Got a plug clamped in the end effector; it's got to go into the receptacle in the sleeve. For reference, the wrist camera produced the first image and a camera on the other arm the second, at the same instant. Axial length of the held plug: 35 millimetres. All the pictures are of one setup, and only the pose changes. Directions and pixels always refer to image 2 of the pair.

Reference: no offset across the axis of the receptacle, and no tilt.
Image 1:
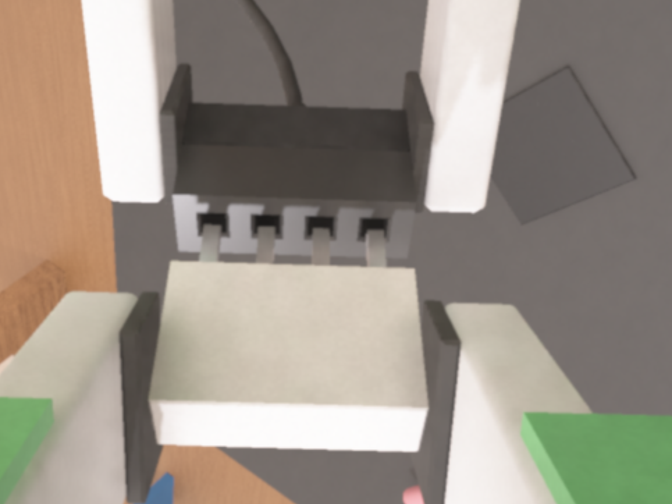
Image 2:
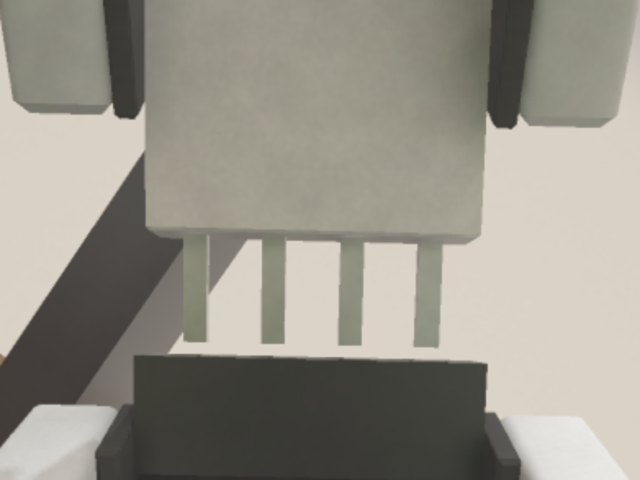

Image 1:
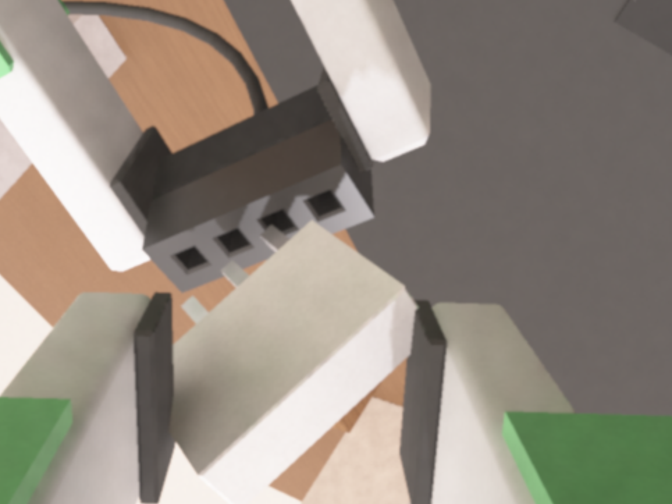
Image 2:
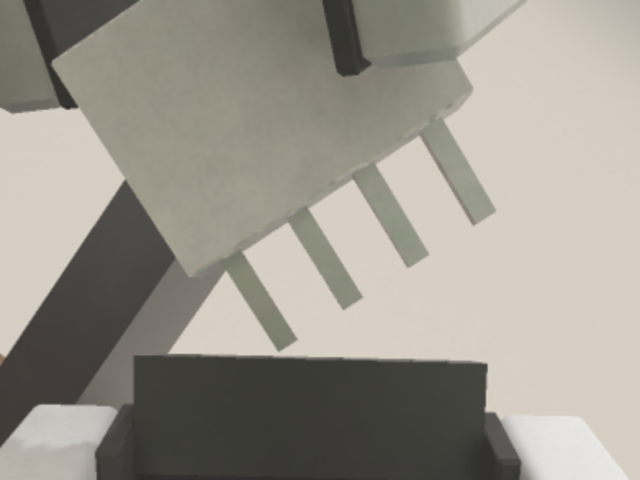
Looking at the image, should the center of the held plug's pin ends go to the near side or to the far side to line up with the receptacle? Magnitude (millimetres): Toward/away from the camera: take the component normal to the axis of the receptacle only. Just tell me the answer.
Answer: Near side, 1 mm

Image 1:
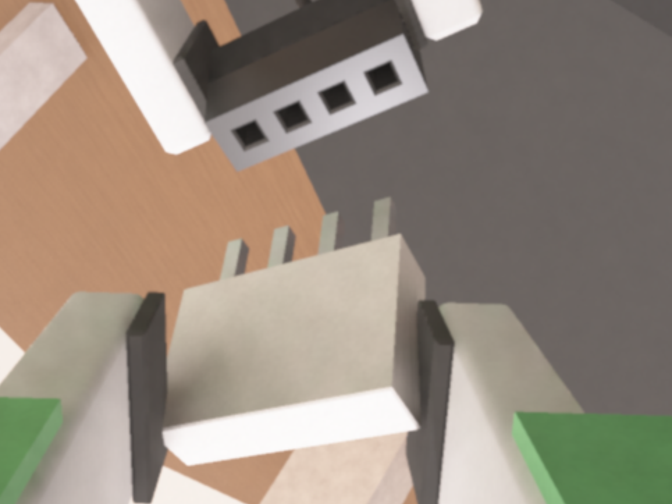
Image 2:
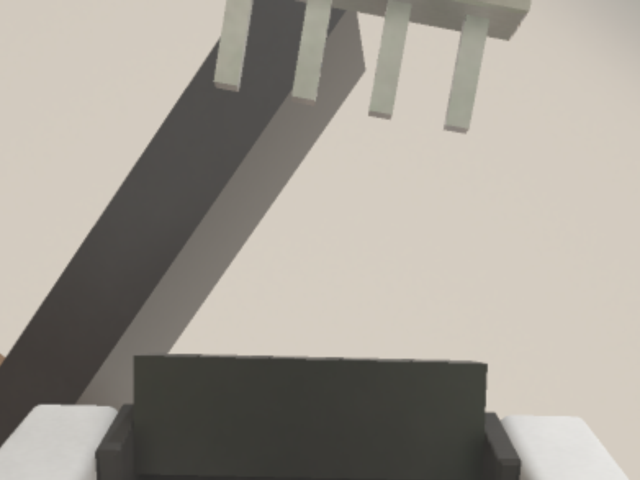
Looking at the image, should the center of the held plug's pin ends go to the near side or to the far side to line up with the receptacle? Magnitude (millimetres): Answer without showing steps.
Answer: Near side, 2 mm

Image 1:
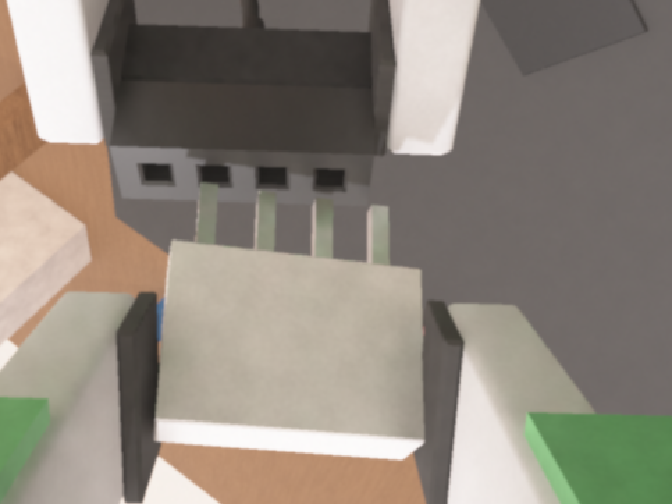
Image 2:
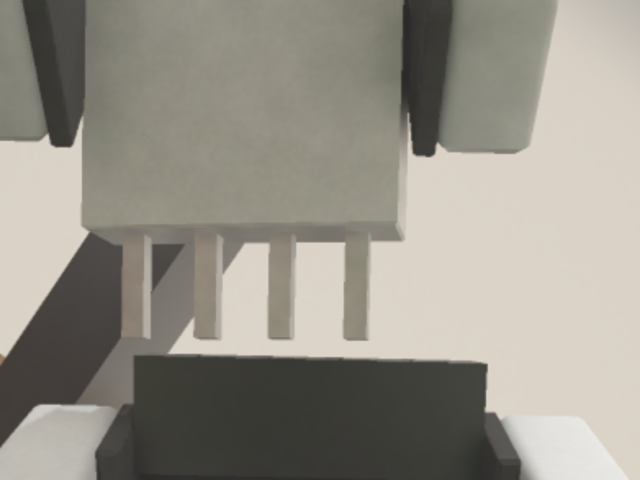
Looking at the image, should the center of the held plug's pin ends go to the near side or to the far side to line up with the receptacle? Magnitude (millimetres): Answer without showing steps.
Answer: Near side, 2 mm

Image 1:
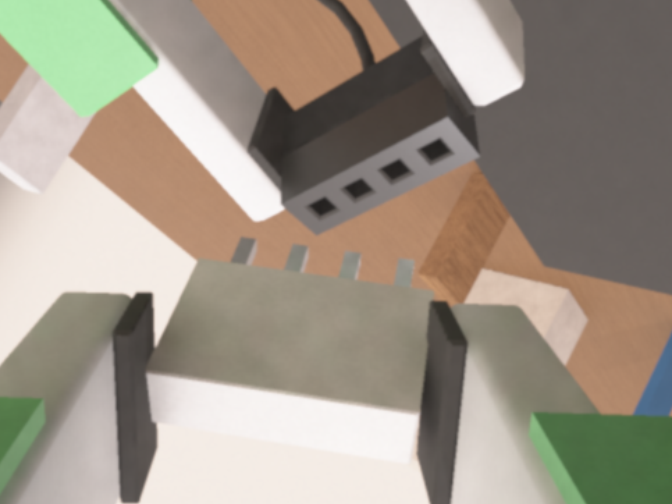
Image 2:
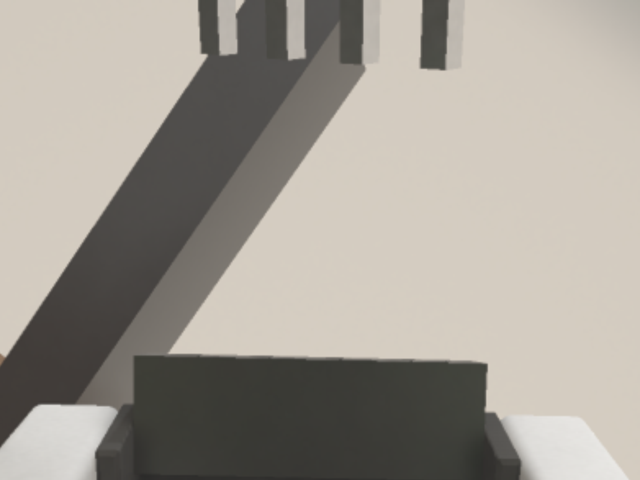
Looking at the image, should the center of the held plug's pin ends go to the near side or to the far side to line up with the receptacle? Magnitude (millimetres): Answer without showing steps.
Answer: Far side, 15 mm
